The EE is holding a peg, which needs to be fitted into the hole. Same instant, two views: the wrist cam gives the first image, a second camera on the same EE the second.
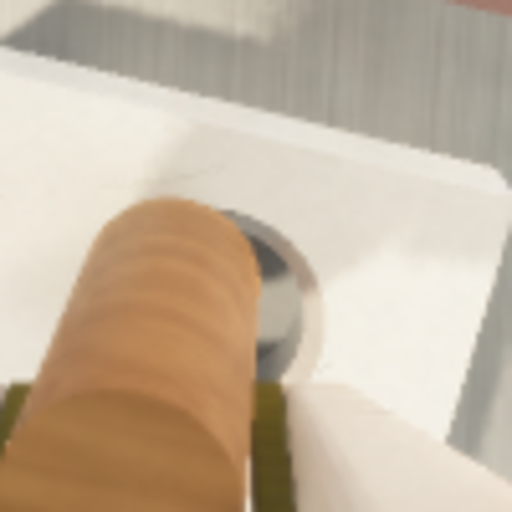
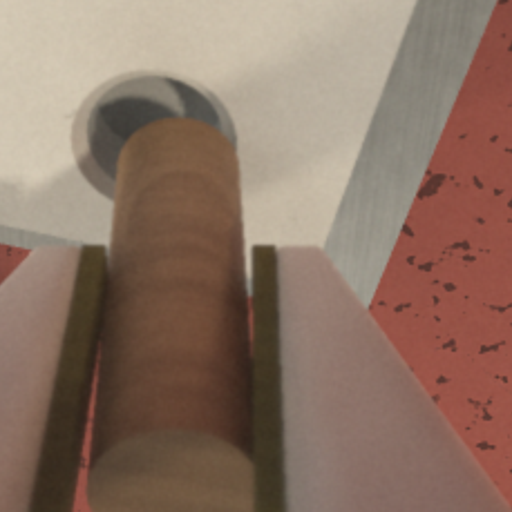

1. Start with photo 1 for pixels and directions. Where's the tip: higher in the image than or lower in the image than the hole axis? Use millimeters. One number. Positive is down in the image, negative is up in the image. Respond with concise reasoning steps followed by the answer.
Tip at x=170, y=283, hole at x=205, y=323
Gap along the axis ≈ 0.4 mm
Pushed straight in, it lands at x=170, y=282
Its miss has a component of 39.8 px up in the image
Scale that way ≈ 13.77 px/mm
Offset = 39.8 / 13.77 = 2.9 mm
So: -2.9

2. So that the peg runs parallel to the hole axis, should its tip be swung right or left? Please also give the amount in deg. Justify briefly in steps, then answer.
Tip at x=170, y=283
30 mm back along its center line: x=138, y=419
If it were straight, that would be at x=159, y=415
The difference has a component of 20.6 px left
At about 18.14 px/mm, that's 20.6 / 18.14 = 1.1 mm
Its back end leans asin(1.1 / 30) = 2° that way, so its tip points right
So: Left, 2°
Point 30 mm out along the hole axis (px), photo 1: x=203, y=464
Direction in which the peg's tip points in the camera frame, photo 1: [0.19, -0.20, 0.96]
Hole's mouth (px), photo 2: x=154, y=143
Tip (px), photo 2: x=178, y=170
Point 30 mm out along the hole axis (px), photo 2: x=130, y=335
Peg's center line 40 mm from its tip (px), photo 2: x=174, y=453
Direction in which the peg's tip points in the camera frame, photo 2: [-0.04, -0.55, 0.83]
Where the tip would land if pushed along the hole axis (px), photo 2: x=178, y=168
